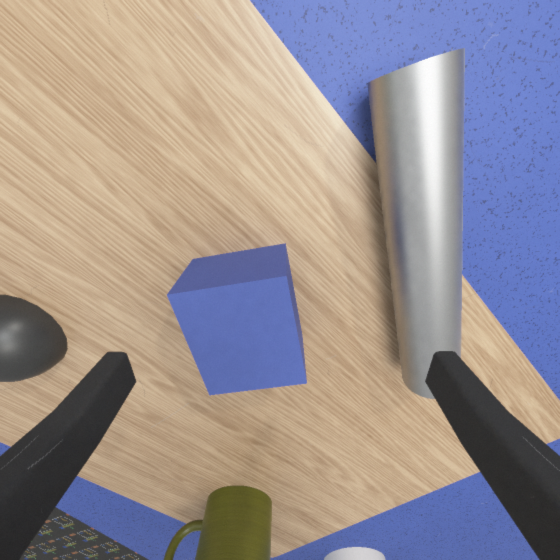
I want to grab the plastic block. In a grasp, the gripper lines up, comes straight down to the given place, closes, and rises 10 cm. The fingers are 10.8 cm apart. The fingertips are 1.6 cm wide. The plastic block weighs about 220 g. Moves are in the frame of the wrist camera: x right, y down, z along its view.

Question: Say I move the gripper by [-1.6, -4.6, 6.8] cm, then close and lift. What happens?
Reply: It slips out as the fingers close.
